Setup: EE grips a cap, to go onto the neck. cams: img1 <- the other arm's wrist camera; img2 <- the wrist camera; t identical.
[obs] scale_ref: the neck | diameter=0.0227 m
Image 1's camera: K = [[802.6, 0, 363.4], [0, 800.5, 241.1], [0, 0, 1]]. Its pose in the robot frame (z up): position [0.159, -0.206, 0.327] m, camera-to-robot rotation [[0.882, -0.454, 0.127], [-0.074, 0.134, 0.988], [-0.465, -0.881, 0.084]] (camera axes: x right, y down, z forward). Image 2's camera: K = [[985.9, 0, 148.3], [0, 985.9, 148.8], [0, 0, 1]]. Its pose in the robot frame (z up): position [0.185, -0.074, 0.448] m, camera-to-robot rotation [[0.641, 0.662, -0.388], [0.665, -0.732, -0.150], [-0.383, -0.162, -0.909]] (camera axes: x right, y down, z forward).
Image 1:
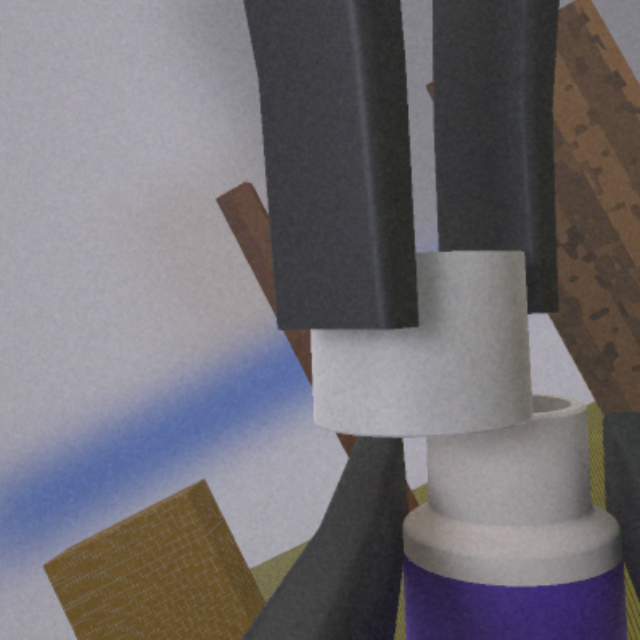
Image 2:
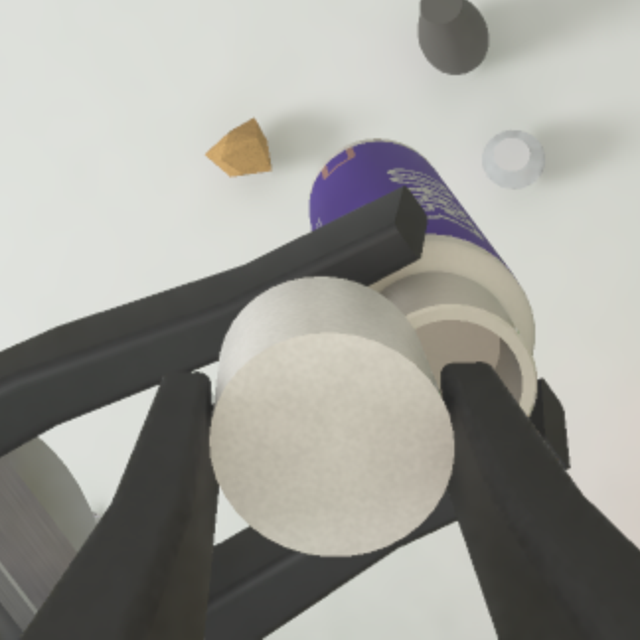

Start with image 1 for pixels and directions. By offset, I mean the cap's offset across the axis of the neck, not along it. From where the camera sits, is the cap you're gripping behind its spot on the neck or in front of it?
In front
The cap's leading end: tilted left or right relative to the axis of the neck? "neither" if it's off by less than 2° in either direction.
neither
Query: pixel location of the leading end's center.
(422, 417)
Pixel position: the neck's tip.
(504, 403)
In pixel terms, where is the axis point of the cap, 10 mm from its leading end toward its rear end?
(419, 339)
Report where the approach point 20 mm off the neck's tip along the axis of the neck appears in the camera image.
(498, 264)
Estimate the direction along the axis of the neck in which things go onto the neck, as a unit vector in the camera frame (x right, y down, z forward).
[0.03, 1.00, -0.05]
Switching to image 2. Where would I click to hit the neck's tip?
(450, 385)
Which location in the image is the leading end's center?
(321, 374)
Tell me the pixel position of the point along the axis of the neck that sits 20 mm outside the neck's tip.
(481, 460)
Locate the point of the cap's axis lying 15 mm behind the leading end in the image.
(327, 424)
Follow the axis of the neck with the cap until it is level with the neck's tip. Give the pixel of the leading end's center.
(320, 373)
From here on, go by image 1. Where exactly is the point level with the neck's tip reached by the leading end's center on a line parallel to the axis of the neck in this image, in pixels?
(422, 420)
